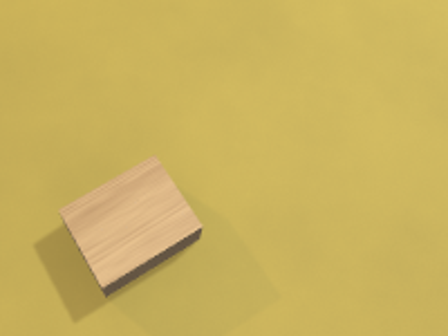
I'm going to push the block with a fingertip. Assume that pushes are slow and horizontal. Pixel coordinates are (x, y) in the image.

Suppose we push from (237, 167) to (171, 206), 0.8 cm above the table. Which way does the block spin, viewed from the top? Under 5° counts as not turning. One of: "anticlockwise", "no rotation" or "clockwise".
no rotation
